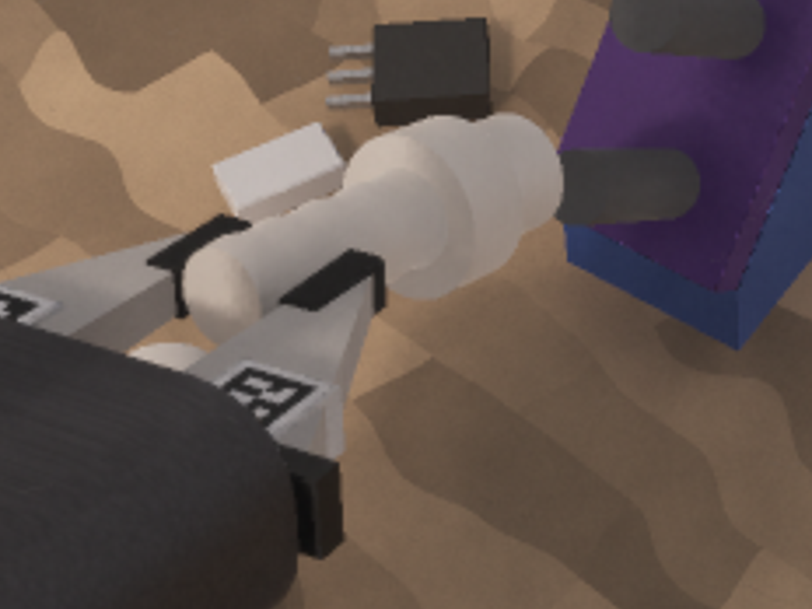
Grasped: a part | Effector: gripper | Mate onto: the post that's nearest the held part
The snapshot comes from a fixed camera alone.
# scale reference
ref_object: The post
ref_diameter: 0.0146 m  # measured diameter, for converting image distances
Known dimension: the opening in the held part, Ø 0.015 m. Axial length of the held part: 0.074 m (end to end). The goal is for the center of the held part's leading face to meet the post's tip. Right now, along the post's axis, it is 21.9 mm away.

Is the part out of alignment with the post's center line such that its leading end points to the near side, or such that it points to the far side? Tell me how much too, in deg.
10.1° to the near side

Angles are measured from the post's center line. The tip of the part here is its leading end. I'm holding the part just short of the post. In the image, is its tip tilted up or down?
Up

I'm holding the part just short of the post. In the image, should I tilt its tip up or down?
Down

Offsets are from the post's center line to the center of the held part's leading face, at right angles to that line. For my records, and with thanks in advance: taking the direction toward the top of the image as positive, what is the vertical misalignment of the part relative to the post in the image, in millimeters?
+3.5 mm

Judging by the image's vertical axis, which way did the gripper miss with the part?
Up

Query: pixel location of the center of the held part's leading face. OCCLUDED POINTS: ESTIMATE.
(515, 170)

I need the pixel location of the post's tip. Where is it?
(575, 187)

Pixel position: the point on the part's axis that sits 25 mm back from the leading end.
(426, 209)

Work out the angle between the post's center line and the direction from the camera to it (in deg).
27.8

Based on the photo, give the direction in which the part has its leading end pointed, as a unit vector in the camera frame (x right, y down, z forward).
[0.52, -0.24, 0.82]

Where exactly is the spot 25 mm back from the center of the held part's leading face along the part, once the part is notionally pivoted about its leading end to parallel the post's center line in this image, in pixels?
(443, 173)
